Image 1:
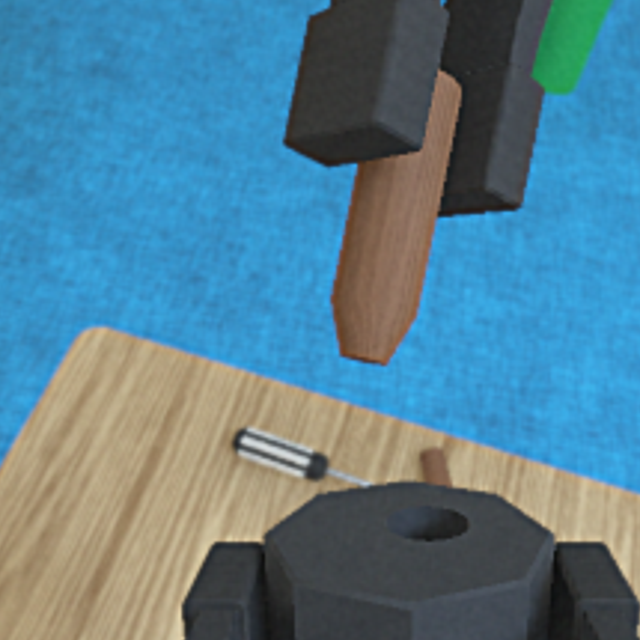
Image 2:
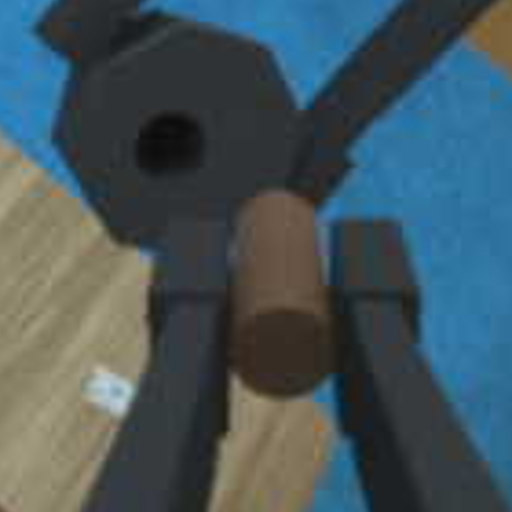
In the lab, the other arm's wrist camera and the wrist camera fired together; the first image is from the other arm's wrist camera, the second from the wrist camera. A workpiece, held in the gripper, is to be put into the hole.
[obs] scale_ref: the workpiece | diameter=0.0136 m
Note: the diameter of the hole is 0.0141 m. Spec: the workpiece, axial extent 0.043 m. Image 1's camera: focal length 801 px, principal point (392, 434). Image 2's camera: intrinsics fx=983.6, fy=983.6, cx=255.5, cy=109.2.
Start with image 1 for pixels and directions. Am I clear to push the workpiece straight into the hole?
No. Swing the workpiece's tail end 11.2 degrees left and 18.8 degrees toward the camera, pivoting on its tip. Move the workpiece 10 mm right and 3 mm away from the camera. Then guide it straight in.
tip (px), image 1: (363, 360)
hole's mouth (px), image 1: (427, 523)
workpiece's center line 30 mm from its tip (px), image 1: (401, 169)
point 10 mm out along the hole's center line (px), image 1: (428, 467)
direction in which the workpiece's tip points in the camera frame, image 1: [-0.20, 0.98, -0.02]
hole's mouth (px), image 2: (171, 148)
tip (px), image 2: (276, 209)
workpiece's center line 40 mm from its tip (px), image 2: (282, 340)
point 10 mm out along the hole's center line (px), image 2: (186, 162)
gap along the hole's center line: 29 mm
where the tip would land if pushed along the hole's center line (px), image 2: (221, 165)
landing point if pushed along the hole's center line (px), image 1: (365, 531)
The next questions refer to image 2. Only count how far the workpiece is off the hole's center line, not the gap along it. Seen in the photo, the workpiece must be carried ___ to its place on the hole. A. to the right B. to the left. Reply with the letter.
B
